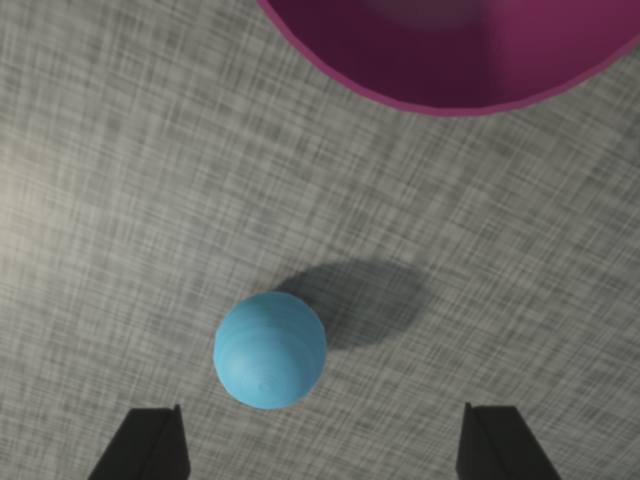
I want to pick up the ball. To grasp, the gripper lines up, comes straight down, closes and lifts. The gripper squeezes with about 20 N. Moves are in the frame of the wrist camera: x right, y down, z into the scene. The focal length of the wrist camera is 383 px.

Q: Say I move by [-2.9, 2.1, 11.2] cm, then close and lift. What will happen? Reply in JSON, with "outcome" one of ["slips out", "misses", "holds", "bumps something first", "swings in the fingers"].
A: {"outcome": "slips out"}

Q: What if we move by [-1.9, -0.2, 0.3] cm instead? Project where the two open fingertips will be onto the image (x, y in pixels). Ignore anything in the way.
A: [117, 423] and [383, 421]

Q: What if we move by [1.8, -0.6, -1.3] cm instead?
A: [249, 444] and [567, 442]
